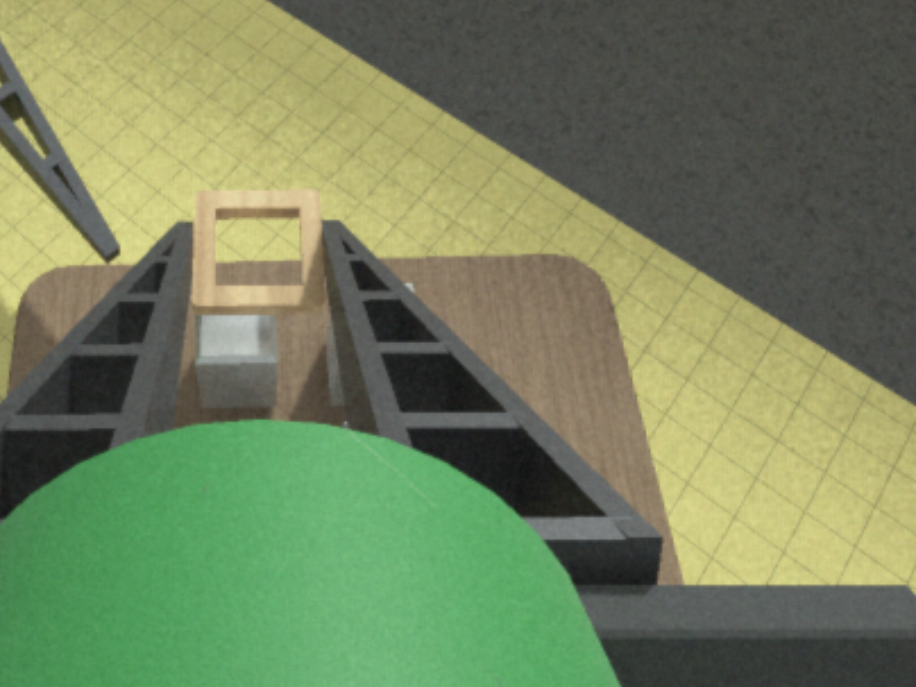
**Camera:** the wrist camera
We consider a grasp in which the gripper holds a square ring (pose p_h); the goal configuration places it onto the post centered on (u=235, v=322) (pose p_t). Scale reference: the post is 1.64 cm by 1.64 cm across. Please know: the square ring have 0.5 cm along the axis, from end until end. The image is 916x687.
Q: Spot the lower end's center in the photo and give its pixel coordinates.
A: (258, 256)

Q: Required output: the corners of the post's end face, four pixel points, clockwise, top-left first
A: (201, 291), (269, 289), (271, 354), (201, 355)

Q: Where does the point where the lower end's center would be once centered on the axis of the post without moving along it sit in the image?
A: (234, 308)

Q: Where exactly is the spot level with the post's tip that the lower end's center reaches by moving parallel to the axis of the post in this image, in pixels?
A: (258, 271)

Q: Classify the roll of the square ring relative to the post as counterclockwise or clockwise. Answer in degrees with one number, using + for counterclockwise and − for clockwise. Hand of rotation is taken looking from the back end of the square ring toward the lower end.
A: -0.9

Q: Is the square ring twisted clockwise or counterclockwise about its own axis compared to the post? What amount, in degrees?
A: Clockwise, 0.9°

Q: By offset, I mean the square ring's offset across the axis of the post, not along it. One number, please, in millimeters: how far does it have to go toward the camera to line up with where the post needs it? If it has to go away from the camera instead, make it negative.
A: +11.0 mm

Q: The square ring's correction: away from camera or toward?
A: Toward the camera.

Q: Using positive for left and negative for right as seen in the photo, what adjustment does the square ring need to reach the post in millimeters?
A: +5.0 mm
